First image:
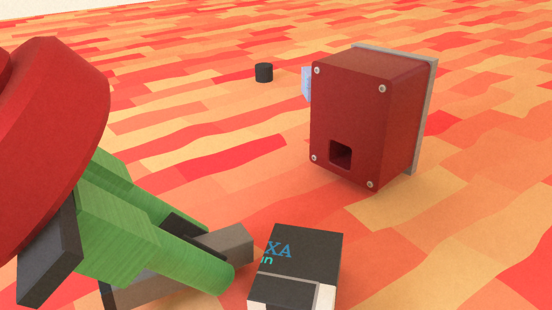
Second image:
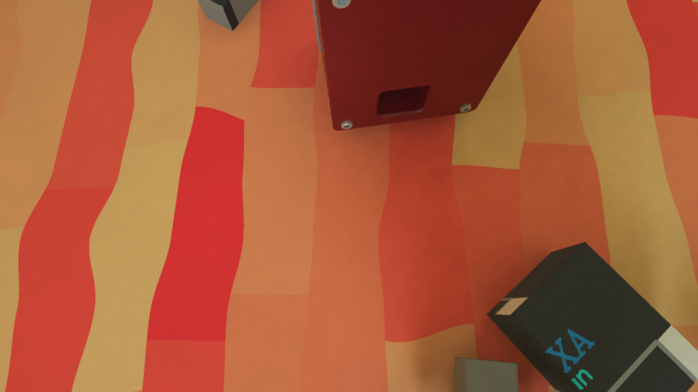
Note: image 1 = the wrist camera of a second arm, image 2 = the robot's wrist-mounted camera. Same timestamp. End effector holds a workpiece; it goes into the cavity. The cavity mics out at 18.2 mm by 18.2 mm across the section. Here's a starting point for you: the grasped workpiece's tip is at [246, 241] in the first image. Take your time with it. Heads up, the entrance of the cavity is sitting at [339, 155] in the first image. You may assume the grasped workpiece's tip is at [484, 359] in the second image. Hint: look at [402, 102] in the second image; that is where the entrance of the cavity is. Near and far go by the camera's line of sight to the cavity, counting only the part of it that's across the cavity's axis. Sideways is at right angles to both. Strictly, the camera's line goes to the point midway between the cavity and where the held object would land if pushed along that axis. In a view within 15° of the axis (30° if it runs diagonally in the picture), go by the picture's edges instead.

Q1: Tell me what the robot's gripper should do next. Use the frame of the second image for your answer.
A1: Tilt the workpiece's rear end 12° to the right and 7° away from the viewer, pivoting on its tip. Move the workpiece 8.2 mm to the left and 10.8 mm toward the viewer. Then slide it straight in.
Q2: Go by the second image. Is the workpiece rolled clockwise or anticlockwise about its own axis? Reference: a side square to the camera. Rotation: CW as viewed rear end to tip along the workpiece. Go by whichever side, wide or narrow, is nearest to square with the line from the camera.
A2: clockwise
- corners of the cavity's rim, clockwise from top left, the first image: [329, 139], [351, 148], [349, 171], [328, 162]
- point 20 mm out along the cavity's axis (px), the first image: [320, 167]
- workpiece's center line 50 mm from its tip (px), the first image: [151, 276]
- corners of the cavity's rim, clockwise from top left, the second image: [380, 93], [431, 86], [423, 111], [377, 117]
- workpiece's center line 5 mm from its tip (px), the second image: [484, 376]
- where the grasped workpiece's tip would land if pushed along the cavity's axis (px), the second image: [427, 109]
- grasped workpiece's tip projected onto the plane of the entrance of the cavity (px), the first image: [351, 172]
